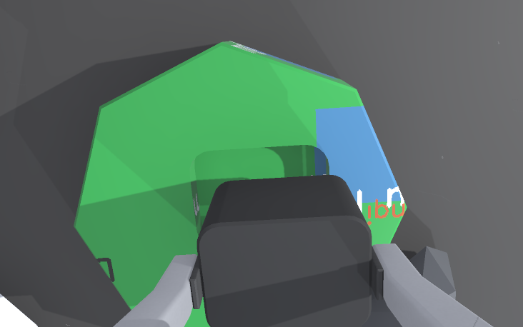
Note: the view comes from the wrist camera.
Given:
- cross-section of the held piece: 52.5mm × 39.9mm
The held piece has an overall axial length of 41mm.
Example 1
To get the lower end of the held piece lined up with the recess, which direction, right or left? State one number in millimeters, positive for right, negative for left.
-8.8

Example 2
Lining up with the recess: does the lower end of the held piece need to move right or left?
Left

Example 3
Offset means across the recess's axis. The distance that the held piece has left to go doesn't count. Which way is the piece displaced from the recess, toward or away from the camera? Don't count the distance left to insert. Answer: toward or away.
away

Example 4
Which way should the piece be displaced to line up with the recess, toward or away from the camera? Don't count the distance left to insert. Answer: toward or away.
toward

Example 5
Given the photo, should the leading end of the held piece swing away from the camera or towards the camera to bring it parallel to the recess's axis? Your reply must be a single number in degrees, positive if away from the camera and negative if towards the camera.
0

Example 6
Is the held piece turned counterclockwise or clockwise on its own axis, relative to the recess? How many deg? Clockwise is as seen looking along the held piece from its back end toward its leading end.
0°

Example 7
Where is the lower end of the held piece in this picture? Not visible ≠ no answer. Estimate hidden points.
[282, 224]

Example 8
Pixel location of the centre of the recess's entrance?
[261, 199]

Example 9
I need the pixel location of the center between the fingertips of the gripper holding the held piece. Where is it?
[285, 263]

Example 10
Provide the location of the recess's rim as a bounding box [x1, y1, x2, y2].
[186, 143, 331, 250]

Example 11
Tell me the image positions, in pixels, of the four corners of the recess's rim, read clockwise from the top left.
[186, 152], [328, 143], [331, 243], [199, 250]

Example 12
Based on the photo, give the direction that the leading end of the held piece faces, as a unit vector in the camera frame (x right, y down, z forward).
[0.01, -0.31, 0.95]

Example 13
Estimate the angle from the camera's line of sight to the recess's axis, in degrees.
21°

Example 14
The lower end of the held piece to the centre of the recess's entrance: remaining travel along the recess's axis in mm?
9.7 mm

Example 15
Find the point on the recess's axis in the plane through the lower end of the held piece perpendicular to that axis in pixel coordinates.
[260, 208]

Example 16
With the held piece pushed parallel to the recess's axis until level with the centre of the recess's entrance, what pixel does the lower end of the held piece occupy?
[282, 215]

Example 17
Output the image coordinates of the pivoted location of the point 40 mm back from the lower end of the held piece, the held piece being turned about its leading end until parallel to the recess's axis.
[285, 277]
